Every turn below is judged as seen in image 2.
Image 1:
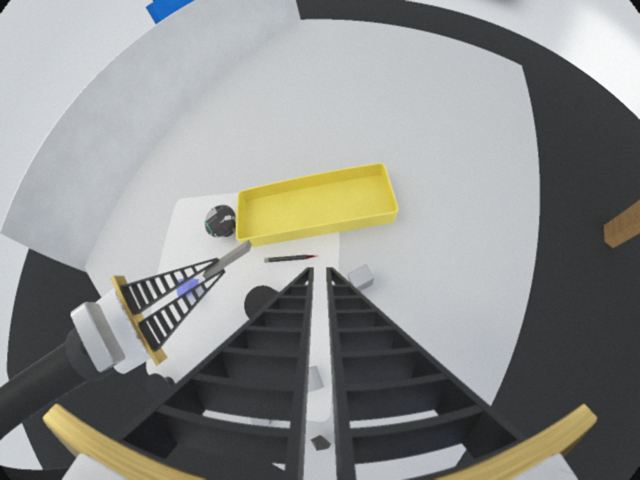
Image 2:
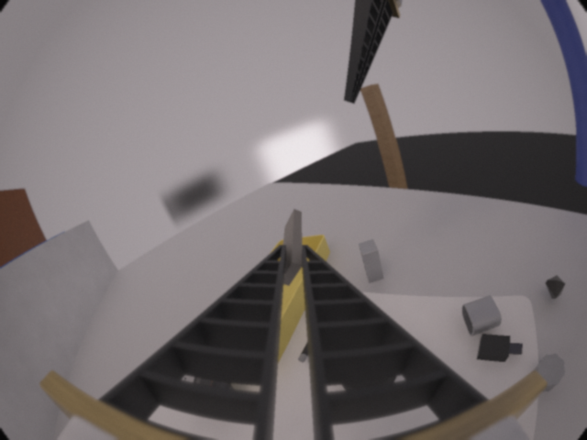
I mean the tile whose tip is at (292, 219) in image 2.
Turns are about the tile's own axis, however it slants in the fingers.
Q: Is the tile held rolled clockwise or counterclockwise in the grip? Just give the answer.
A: Clockwise
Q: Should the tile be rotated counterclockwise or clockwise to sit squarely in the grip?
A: Counterclockwise
